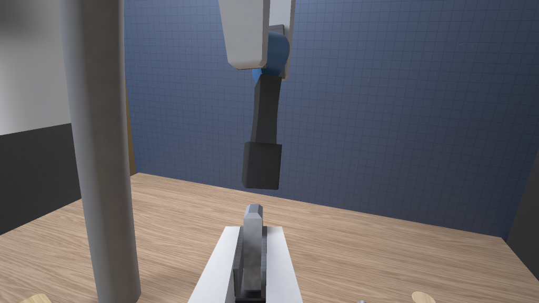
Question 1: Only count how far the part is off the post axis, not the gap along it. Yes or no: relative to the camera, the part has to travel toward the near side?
Yes
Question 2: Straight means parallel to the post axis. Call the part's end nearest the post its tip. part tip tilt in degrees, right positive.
-5
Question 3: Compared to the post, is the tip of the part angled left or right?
Left.
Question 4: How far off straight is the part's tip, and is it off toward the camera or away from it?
5°, toward the camera
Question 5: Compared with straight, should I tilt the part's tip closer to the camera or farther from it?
Farther from the camera.
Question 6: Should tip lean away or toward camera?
away
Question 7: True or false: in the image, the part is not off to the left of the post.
True
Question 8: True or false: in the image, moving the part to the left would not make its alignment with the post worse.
True
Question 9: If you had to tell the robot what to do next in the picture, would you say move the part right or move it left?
I'd say move it left.
